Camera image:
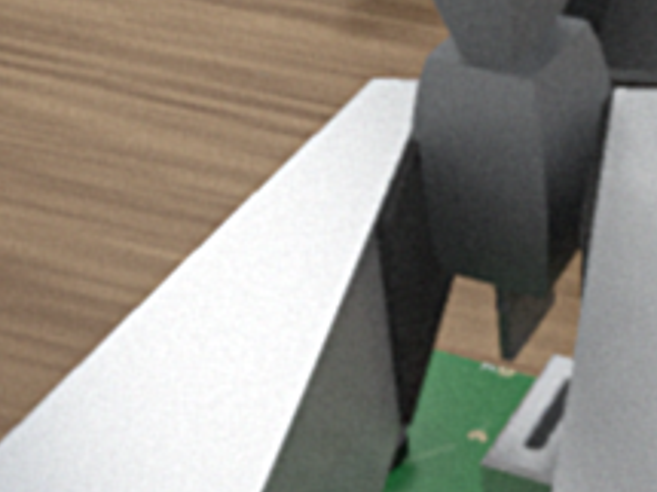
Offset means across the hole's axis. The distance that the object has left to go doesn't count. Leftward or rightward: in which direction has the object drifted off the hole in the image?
Leftward

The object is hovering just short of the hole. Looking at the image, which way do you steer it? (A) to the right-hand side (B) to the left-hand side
A

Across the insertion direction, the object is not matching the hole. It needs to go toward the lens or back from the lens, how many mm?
Toward the lens, 2.7 mm.

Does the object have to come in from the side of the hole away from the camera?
Yes

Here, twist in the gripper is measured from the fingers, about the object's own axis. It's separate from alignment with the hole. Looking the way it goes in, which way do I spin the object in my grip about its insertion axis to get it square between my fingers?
Counterclockwise

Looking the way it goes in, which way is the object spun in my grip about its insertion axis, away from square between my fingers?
Clockwise

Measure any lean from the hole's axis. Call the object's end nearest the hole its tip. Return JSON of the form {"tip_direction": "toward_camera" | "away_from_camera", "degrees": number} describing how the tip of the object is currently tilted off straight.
{"tip_direction": "away_from_camera", "degrees": 2}

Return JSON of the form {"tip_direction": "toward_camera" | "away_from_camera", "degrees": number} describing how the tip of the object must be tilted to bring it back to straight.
{"tip_direction": "toward_camera", "degrees": 2}

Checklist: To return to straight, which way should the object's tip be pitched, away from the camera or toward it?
The tip should be pitched 2° toward the camera.
